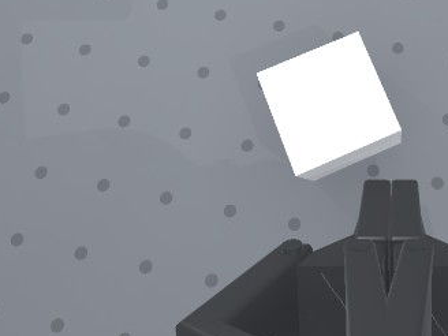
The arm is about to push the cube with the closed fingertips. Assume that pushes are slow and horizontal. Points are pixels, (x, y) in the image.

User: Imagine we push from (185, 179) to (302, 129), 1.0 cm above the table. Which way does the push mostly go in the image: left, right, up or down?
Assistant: right

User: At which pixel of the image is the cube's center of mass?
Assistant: (334, 110)

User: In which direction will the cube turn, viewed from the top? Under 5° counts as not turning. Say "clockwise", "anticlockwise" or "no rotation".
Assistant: no rotation
